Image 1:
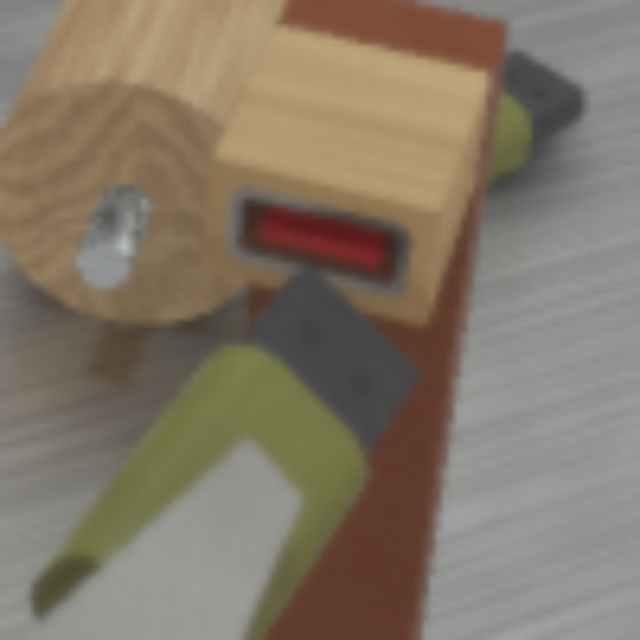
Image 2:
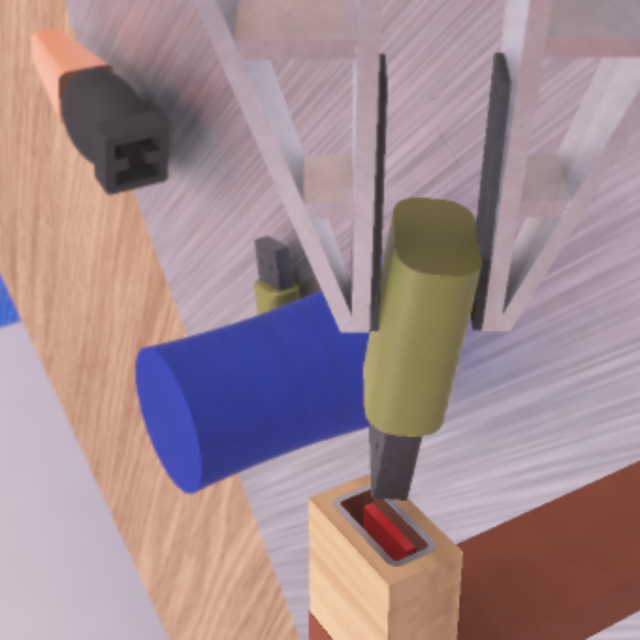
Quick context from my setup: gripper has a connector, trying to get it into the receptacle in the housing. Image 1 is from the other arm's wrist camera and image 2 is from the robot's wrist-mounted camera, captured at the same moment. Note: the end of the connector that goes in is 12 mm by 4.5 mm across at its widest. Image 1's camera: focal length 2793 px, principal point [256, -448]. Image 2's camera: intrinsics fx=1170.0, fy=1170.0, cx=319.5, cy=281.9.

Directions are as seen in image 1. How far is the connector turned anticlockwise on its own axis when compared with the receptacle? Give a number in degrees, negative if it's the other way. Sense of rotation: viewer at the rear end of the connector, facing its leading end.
-31

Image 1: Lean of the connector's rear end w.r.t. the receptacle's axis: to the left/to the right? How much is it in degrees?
10° left

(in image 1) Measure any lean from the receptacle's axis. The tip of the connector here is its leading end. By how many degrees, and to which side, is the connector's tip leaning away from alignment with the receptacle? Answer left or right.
10 degrees, right

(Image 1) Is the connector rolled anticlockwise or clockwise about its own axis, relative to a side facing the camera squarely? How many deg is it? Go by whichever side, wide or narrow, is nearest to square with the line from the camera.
9° clockwise

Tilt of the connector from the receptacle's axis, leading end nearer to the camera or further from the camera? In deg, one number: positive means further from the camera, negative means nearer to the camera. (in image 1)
-4

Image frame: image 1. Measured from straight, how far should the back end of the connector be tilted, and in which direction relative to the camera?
4°, toward the camera

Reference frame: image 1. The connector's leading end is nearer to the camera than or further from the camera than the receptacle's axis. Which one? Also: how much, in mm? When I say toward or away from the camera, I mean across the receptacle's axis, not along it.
2.4 mm further
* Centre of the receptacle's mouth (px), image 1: [318, 241]
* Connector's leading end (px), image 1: [351, 330]
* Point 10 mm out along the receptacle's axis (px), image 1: [285, 320]
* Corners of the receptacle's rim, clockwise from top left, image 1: [242, 195], [401, 233], [394, 288], [236, 249]
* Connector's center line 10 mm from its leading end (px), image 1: [294, 408]
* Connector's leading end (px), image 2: [387, 464]
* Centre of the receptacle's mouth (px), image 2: [383, 524]
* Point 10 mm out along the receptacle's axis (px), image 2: [385, 460]
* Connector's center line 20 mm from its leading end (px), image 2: [412, 346]
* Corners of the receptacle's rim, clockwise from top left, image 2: [338, 502], [372, 488], [430, 546], [395, 562]
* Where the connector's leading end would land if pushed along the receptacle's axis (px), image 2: [386, 495]
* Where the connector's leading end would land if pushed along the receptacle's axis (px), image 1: [366, 290]

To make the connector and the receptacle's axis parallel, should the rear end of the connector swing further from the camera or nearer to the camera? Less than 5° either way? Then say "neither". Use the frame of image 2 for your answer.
Further
